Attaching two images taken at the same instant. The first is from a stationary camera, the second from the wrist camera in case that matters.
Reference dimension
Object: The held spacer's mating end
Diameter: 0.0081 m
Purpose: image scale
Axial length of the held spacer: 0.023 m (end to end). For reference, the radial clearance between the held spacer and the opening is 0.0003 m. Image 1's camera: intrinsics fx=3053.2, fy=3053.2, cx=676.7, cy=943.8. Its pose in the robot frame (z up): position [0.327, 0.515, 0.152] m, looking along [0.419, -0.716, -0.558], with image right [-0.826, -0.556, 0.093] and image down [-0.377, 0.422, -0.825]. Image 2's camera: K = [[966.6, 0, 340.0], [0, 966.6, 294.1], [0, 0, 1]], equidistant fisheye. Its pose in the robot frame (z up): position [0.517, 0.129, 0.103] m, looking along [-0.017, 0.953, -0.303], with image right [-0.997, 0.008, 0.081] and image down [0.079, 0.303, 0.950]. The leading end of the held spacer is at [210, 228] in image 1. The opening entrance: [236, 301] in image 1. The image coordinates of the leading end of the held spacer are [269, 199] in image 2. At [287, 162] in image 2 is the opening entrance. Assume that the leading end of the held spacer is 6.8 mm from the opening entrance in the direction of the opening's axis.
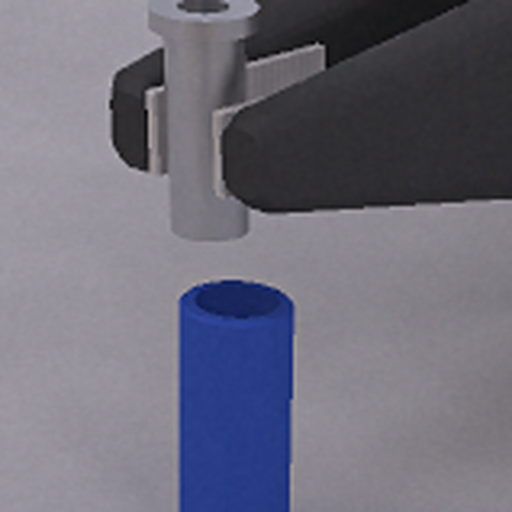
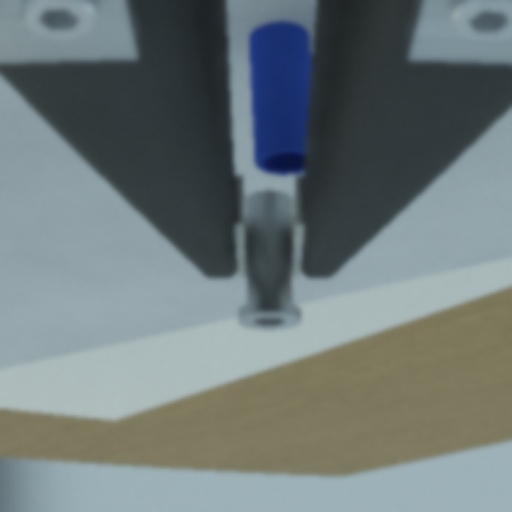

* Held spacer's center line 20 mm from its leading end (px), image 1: [204, 33]
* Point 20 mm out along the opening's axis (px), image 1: [239, 112]
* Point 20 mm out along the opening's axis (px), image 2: [294, 267]
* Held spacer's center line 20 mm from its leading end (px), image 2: [269, 306]
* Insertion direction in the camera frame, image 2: [-0.08, -0.95, 0.30]
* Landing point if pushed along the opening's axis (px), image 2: [267, 164]
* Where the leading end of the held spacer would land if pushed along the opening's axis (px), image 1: [209, 291]
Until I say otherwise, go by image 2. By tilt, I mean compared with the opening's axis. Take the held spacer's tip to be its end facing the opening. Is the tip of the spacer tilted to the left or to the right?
The tip is tilted to the right.
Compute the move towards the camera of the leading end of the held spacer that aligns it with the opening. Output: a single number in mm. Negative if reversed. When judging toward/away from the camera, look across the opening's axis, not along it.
0
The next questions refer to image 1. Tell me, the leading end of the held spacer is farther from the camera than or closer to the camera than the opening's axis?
Farther
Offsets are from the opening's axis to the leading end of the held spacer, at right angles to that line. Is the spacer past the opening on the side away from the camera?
Yes
